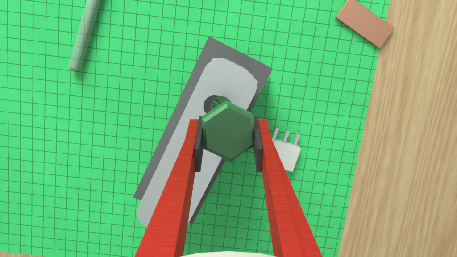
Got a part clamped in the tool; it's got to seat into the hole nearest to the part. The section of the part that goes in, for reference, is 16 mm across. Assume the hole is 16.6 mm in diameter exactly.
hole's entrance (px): x=214, y=106
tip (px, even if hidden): x=221, y=106
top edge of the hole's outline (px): x=214, y=95
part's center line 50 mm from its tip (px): x=224, y=118
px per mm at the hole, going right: 1.4
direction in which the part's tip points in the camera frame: [-0.06, -0.19, 0.98]
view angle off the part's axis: 8 degrees
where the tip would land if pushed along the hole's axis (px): x=221, y=106
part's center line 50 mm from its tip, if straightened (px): x=219, y=119
